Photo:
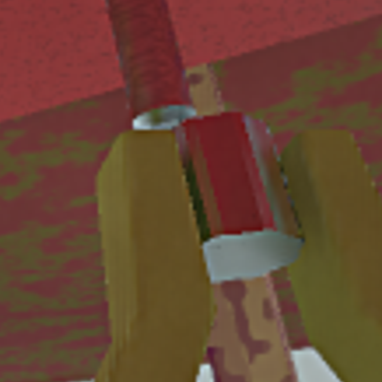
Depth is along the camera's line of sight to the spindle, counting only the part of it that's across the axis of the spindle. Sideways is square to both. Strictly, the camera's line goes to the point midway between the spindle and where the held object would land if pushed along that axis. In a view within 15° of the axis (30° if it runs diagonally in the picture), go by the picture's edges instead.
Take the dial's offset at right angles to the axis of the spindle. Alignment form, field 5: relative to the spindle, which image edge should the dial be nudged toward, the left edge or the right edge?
Left edge
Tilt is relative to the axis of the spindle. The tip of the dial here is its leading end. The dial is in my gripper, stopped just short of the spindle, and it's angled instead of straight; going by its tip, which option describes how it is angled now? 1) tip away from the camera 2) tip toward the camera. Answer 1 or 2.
1
